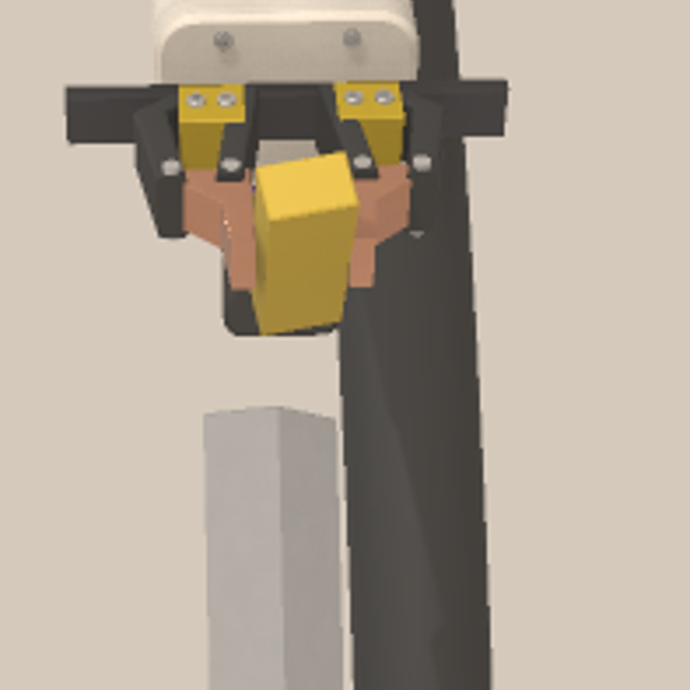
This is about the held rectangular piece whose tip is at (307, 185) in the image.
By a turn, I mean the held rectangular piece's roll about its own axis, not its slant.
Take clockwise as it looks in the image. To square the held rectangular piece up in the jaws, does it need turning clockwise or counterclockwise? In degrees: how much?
Clockwise, 10 degrees
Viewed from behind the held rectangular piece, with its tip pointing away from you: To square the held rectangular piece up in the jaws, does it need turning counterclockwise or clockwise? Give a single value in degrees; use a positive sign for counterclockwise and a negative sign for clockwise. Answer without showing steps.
10
